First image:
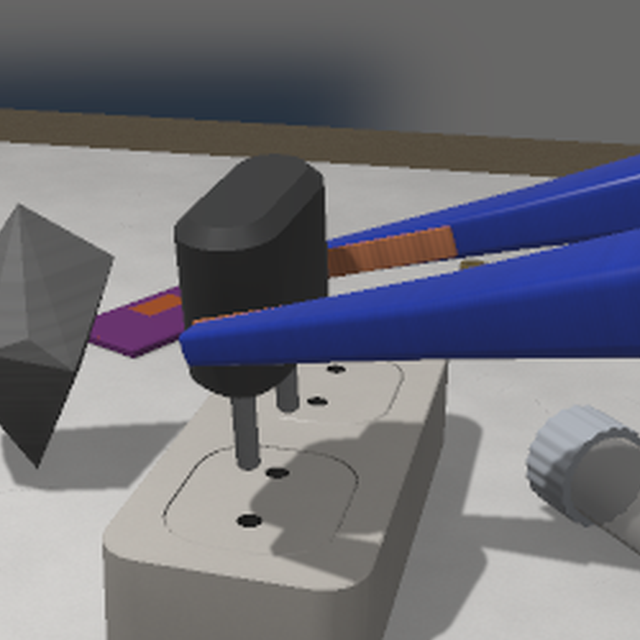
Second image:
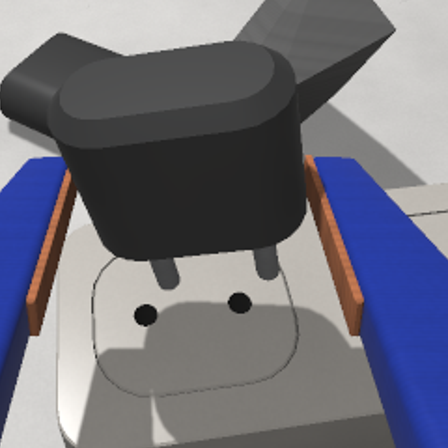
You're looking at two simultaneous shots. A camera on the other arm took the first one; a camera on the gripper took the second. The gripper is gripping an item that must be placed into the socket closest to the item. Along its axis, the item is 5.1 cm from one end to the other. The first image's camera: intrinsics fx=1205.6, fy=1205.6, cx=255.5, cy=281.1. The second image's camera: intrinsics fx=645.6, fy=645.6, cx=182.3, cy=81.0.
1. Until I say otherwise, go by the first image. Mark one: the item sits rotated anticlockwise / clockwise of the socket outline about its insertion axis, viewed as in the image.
clockwise
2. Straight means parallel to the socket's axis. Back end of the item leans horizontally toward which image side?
Left
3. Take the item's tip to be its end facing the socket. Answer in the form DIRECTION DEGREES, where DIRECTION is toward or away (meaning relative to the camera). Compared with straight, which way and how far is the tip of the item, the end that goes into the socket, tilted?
away 10
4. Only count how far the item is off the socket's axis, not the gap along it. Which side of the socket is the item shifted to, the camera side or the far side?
The far side, 4.8 mm.
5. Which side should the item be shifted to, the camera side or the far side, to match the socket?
The camera side, 4.8 mm.
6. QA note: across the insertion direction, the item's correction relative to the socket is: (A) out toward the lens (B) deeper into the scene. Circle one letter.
A
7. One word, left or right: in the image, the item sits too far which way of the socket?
right
